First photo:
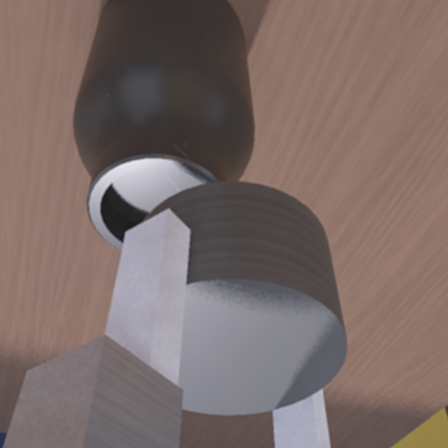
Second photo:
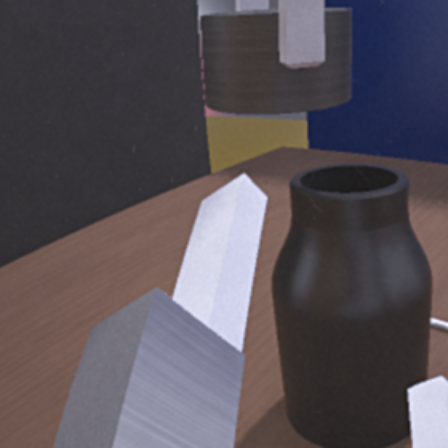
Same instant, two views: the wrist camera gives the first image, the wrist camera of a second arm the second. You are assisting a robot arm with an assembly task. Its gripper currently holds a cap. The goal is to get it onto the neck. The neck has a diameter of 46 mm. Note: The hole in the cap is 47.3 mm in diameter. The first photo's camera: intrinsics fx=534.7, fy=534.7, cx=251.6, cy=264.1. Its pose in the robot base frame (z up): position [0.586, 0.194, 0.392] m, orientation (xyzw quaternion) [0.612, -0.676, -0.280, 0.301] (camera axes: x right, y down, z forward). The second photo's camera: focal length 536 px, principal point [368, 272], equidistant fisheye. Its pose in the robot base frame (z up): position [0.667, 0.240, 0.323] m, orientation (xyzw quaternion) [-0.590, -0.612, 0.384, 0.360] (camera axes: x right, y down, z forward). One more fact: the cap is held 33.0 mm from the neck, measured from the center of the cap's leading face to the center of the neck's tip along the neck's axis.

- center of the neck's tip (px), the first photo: [160, 214]
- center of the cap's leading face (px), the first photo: [232, 259]
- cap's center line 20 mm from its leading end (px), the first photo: [232, 318]
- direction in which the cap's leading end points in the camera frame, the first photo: [-0.03, -0.71, 0.70]
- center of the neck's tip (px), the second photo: [349, 178]
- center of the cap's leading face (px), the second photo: [278, 98]
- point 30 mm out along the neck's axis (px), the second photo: [347, 100]
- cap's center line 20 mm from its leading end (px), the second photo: [276, 42]
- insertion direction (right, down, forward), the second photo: [0.01, 0.90, 0.44]
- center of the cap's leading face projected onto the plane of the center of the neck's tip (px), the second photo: [283, 187]
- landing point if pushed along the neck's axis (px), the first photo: [227, 178]
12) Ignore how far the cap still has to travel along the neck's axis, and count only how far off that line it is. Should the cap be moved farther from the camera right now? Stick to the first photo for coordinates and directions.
Yes
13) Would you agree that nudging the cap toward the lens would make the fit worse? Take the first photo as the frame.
Yes
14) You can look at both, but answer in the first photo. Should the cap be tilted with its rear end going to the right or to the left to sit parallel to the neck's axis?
right
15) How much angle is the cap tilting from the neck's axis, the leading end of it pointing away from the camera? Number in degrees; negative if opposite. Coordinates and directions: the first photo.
2.9
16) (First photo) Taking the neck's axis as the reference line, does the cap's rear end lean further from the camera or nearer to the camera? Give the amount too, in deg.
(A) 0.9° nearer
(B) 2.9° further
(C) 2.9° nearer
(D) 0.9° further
C
